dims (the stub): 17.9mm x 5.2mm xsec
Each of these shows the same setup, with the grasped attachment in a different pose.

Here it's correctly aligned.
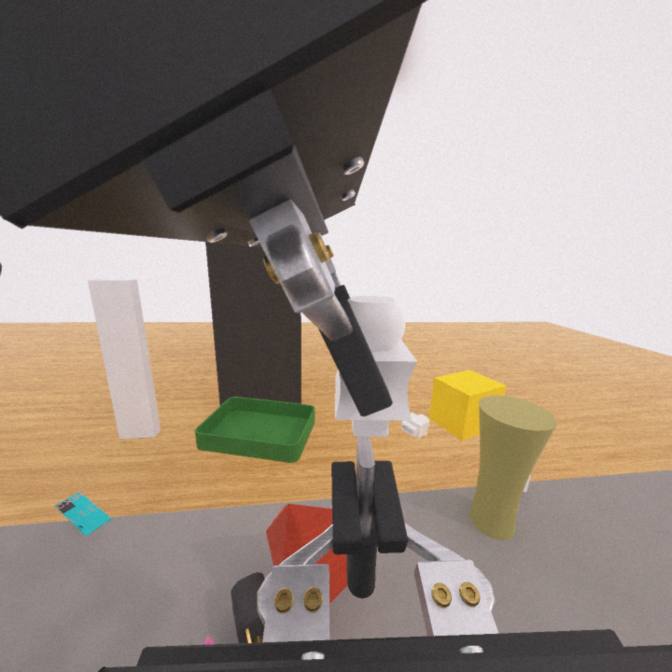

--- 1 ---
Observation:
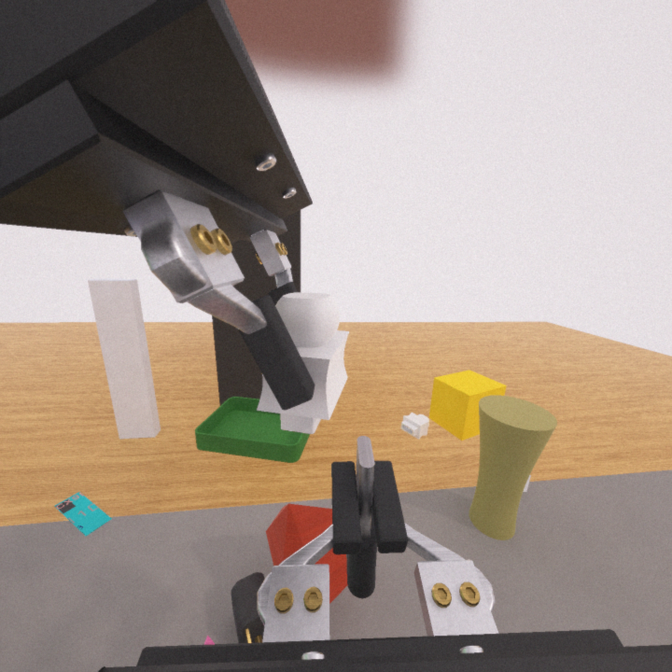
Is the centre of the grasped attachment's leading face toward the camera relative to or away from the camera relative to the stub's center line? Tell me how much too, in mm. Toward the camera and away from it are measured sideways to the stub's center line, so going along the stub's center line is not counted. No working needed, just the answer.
0 mm
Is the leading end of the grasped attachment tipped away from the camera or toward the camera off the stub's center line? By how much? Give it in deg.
0°
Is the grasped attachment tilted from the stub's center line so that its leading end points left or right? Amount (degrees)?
0°
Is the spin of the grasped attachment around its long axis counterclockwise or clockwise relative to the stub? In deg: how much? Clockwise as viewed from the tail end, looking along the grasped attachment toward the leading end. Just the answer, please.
Clockwise, 12°
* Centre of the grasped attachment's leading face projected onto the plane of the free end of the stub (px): [308, 449]

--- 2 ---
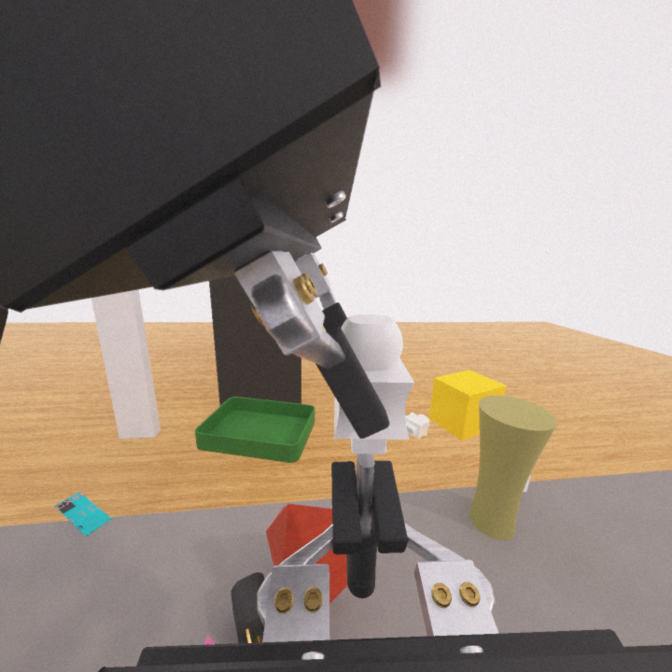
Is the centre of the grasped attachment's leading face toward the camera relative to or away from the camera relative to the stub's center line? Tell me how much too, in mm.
0 mm
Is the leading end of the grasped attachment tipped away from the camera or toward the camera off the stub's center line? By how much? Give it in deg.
0°
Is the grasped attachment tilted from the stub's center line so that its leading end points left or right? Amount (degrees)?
0°
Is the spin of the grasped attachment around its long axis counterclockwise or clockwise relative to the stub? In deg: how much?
0°
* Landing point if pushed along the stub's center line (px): [364, 450]
